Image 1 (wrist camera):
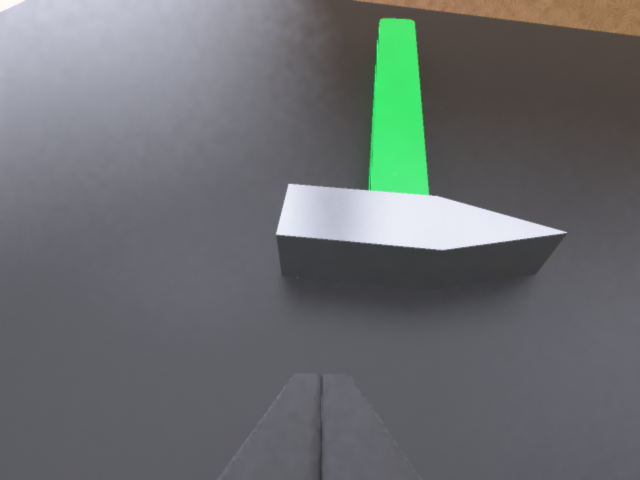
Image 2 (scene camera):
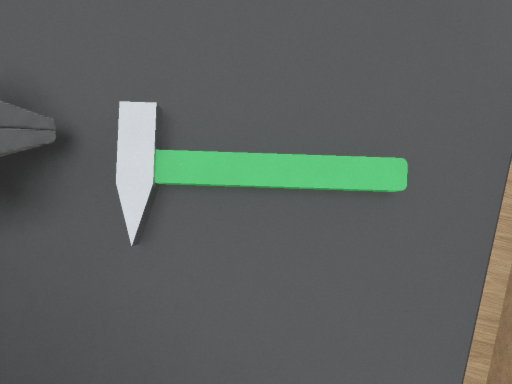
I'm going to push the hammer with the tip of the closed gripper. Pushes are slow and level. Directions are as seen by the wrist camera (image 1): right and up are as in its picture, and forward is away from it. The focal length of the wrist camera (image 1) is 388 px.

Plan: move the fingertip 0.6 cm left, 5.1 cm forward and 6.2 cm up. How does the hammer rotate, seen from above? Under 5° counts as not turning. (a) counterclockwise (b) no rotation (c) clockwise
c

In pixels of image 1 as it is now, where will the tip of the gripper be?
[306, 176]

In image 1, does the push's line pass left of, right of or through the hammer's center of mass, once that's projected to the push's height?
Left of it
